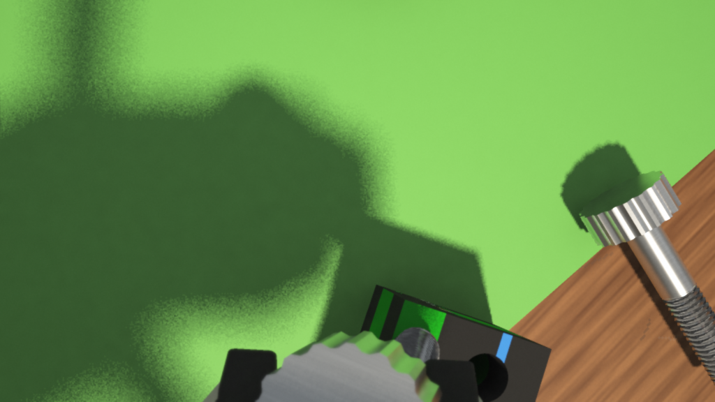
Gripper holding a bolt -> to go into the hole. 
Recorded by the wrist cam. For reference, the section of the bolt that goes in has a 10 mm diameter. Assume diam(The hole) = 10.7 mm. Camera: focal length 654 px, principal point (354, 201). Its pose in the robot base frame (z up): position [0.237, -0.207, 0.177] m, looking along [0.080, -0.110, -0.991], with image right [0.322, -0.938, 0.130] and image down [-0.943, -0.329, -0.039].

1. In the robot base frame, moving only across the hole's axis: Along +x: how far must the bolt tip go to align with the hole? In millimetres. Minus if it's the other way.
-1.4
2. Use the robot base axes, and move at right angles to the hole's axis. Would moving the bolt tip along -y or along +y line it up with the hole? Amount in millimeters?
-y, 17.1 mm
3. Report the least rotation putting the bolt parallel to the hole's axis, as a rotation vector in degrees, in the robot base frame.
[20, 7, 0]
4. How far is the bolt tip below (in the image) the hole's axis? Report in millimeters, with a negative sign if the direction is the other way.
-6.9
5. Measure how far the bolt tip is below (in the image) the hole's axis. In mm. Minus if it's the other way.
-6.9
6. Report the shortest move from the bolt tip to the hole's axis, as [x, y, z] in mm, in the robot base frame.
[-1.4, -17.1, 0.0]
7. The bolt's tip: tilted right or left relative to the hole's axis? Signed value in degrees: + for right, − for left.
21
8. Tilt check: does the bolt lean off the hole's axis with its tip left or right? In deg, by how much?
Right, 21°
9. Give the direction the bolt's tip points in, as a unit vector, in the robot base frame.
[0.12, -0.35, -0.93]
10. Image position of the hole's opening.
(484, 377)
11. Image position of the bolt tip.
(417, 350)
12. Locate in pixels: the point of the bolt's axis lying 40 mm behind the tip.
(377, 397)
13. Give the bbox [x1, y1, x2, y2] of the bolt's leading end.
[394, 327, 439, 373]
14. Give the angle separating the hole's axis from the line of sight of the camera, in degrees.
22°
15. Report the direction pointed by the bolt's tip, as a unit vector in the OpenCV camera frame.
[0.24, 0.04, 0.97]
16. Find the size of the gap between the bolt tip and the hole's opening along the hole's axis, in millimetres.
2.9 mm
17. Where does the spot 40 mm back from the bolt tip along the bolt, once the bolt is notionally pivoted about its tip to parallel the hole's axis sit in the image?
(476, 400)
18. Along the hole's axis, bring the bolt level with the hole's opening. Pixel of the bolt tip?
(414, 347)
